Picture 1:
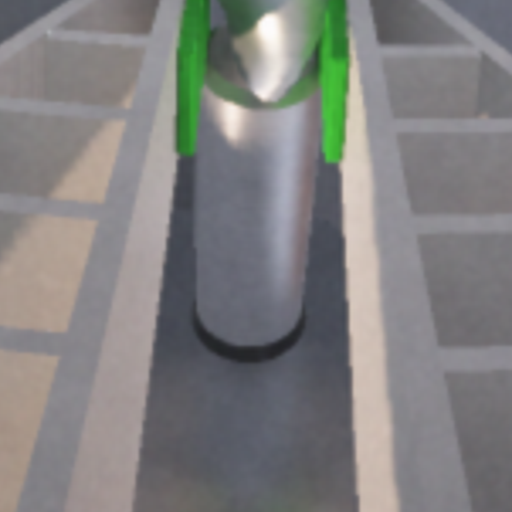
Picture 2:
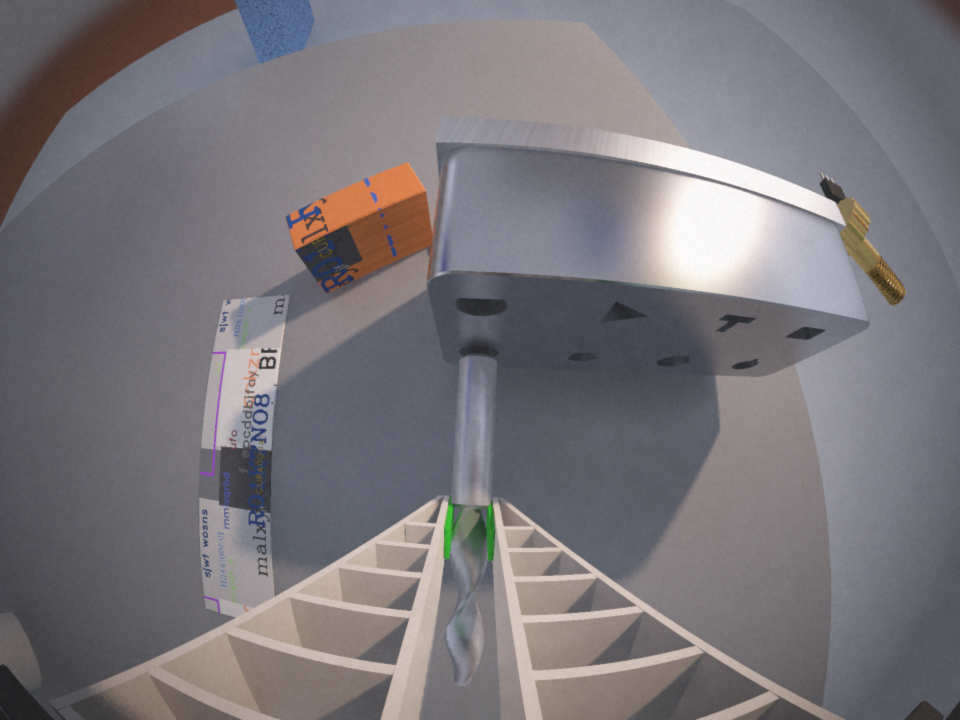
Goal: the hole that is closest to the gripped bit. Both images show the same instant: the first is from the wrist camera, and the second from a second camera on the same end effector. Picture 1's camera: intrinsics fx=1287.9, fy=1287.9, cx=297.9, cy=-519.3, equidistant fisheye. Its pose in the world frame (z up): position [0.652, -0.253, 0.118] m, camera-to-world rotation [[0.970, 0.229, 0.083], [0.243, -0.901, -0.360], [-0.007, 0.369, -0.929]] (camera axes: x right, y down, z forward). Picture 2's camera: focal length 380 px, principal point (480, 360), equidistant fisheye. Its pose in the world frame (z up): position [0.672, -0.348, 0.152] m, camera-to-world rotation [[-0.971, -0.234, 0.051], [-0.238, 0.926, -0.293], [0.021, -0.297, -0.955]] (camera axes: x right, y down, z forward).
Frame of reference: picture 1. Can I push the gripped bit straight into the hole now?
Yes. It's lined up and straight, so push it straight in.
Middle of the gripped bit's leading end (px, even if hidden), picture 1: (248, 308)
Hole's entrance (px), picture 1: (248, 316)
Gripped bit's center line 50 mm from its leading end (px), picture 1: (263, 26)
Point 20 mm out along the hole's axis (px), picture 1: (251, 221)
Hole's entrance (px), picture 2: (478, 352)
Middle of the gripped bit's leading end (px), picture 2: (478, 358)
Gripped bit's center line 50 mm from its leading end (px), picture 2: (470, 519)
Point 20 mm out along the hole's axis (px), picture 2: (476, 414)
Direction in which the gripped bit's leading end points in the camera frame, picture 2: [0.05, -0.95, 0.32]
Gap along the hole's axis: 2.0 mm
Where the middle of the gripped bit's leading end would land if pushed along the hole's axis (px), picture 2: (478, 352)
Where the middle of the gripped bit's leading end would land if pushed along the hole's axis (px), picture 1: (248, 316)
